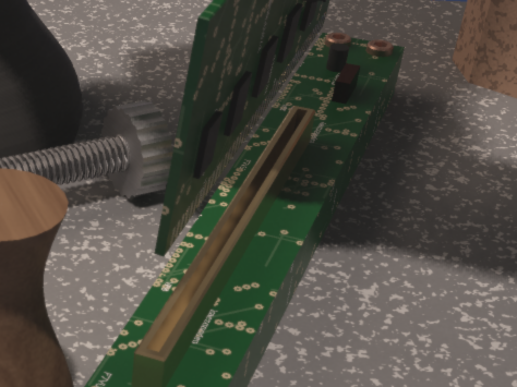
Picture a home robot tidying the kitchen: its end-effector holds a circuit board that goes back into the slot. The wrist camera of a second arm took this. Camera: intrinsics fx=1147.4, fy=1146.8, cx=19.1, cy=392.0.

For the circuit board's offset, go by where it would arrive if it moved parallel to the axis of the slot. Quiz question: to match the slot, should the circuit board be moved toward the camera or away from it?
Toward it
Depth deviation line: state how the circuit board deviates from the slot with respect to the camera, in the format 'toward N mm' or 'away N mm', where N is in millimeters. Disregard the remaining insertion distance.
away 10.1 mm
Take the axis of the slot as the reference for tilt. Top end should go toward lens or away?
away
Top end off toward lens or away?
toward
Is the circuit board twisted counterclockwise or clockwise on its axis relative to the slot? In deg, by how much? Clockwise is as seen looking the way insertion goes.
1° clockwise
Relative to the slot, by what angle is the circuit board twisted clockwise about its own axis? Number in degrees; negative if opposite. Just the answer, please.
+1
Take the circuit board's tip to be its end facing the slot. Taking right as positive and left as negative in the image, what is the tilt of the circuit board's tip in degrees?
-4°
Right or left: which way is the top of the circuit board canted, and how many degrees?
Right, 4 degrees
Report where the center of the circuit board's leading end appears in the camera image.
(250, 124)
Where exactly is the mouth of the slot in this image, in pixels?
(239, 211)
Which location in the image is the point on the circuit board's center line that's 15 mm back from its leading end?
(268, 46)
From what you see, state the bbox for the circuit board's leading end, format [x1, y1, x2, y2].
[159, 29, 319, 250]
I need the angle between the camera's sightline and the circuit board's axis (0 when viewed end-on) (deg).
60
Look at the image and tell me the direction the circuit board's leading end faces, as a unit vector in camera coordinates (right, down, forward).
[-0.07, 0.71, 0.70]
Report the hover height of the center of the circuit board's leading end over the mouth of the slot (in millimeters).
11.8
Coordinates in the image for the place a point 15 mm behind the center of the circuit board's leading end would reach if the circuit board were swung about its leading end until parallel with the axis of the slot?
(262, 43)
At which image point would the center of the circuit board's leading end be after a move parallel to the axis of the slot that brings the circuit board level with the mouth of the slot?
(241, 183)
